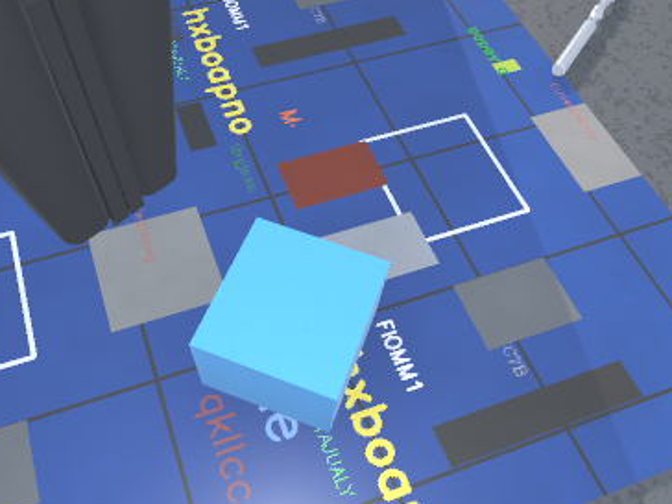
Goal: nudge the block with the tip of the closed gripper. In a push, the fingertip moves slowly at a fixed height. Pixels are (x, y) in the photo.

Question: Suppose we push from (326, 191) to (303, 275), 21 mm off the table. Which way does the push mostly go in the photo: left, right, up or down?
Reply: down

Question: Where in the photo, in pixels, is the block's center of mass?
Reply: (293, 325)

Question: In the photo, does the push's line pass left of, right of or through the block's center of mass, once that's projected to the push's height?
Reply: Through it

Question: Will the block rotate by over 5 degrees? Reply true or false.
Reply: false
